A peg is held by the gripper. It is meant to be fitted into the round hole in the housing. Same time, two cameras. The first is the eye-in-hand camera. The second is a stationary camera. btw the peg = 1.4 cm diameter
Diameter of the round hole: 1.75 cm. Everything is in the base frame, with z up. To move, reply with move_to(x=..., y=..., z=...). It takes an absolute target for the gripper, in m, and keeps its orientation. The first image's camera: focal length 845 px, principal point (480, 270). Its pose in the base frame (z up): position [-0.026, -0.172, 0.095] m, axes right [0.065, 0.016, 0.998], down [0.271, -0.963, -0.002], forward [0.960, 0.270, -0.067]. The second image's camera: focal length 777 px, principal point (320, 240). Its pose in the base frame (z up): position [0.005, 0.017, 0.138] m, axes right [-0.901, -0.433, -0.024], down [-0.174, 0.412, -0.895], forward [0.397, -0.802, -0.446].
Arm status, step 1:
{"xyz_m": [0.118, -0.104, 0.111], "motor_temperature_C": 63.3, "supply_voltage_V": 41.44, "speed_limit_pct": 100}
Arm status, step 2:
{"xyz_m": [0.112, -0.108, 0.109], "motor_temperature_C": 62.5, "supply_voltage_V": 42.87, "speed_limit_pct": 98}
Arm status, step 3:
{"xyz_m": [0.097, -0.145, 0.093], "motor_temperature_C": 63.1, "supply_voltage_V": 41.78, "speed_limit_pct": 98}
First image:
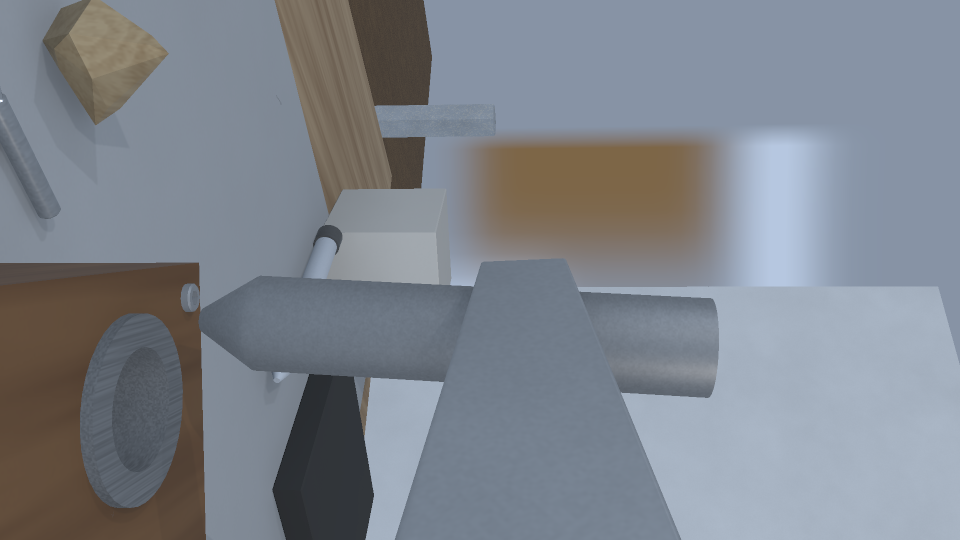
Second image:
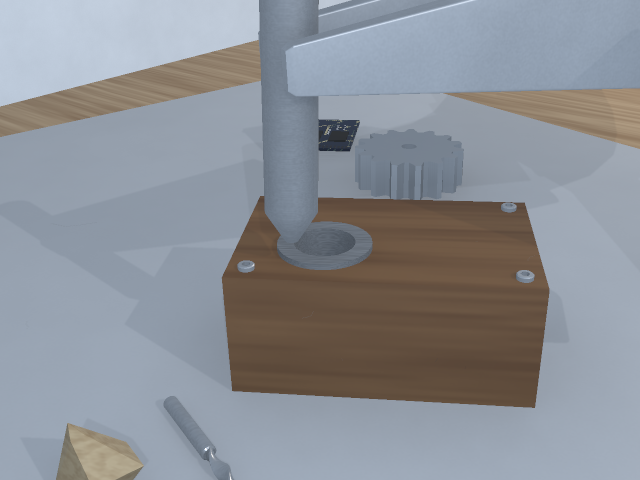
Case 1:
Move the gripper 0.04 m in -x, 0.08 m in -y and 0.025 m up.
move_to(x=0.057, y=-0.225, z=0.118)
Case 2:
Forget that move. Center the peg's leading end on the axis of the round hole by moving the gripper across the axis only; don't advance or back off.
move_to(x=0.094, y=-0.159, z=0.093)
